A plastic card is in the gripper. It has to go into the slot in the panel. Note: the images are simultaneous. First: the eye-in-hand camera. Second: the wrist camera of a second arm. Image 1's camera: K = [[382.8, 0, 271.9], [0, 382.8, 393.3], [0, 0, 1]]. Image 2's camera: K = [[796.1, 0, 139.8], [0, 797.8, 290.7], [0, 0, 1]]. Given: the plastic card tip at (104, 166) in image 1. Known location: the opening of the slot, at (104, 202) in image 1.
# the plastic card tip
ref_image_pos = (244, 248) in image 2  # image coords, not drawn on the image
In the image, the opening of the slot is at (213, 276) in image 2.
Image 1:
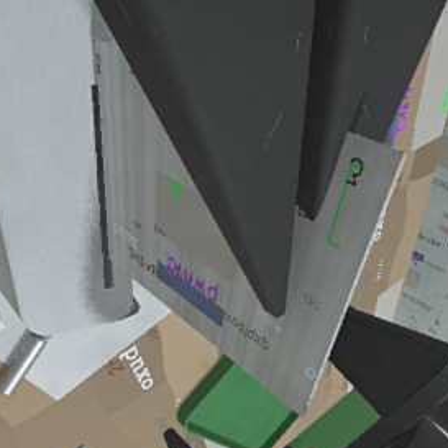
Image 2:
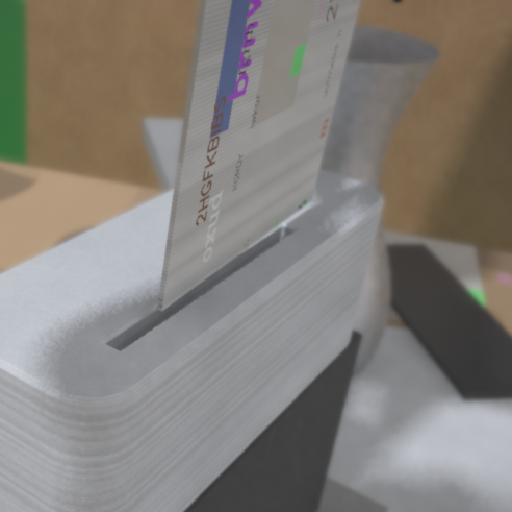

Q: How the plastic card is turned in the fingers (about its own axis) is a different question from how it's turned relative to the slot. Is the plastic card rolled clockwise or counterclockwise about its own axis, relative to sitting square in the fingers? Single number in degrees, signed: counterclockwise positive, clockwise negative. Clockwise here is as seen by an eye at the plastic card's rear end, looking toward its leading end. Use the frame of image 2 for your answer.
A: -14

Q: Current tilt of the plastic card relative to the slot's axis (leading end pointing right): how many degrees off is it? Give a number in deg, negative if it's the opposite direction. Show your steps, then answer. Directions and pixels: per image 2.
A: Leading end at (244, 248)
30 mm back along its center line: (276, 87)
If it were straight, that would be at (269, 84)
The difference has a component of 7.6 px right
At about 6.26 px/mm, that's 7.6 / 6.26 = 1.2 mm
Its rear end leans asin(1.2 / 30) = 2° that way, so its leading end points left
Final answer: -2

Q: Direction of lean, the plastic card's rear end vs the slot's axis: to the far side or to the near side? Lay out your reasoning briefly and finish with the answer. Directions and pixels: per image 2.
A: If it were straight, the plastic card would be seen about 63° from end-on
It's seen about 61° from end-on
Its rear end leans 63 - 61 = 2° to the near side, so its leading end points to the far side
Final answer: near side

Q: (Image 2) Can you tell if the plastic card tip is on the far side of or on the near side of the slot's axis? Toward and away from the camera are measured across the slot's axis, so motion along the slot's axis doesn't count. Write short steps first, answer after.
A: Image 2: leading end at (244, 248), slot at (213, 276)
Image 1: leading end at (104, 166), slot at (104, 202)
Let g be the gap along the axis, d the offset away from image 2's camera, and s the offset to the right in image 2
s ≈ 4.6 mm
In image 2 it looks 5.7 mm out along the axis: 0.88 g + 0.48 d - 0.01 s = 5.7
In image 1 it looks -4.5 mm out along the axis: 0.48 g - 0.78 d + 0.39 s = -4.5
Solving: g = 1.6 mm, d = 9.0 mm
Final answer: far side

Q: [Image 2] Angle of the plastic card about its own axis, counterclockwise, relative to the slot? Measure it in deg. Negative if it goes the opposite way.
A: 1
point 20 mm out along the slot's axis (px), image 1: (138, 228)
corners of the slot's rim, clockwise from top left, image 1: (92, 84), (103, 86), (113, 288), (105, 289)
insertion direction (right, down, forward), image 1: [-0.67, -0.58, 0.47]
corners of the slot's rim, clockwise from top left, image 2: (104, 341), (282, 223), (295, 228), (120, 348)
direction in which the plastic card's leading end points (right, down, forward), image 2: [-0.10, 0.83, 0.55]
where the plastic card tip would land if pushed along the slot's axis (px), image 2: (243, 256)
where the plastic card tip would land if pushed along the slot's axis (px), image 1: (102, 164)
